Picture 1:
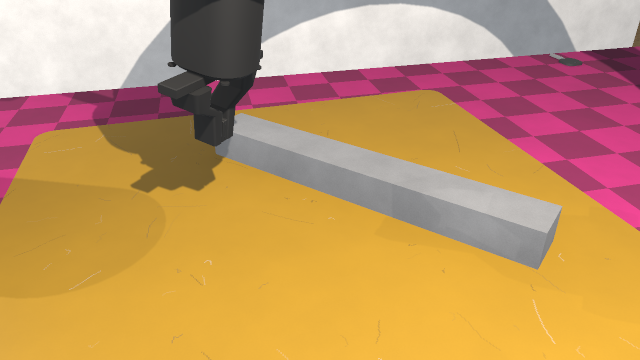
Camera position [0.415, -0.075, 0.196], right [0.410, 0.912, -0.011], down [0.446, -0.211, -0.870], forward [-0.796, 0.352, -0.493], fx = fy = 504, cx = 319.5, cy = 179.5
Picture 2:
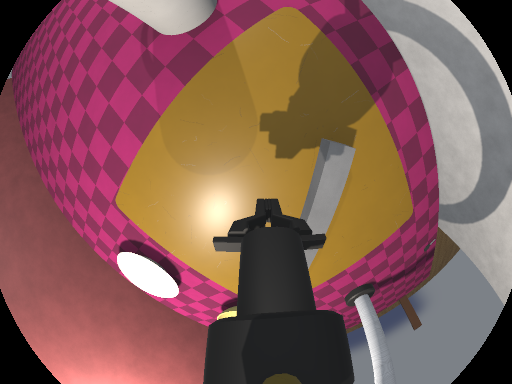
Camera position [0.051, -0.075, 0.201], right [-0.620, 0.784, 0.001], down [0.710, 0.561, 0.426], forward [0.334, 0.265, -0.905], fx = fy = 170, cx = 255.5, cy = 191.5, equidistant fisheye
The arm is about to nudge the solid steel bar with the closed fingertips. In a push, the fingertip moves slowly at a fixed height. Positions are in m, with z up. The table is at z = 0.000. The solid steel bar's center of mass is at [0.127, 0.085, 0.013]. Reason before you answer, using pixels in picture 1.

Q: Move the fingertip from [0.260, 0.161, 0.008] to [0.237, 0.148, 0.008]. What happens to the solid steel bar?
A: Center of mass: [359, 175]
Path: [578, 254] to [532, 239]
The line of the push goes through the center of mass.
That leaves almost no lever to turn it.
Answer: It slides along with almost no turn.
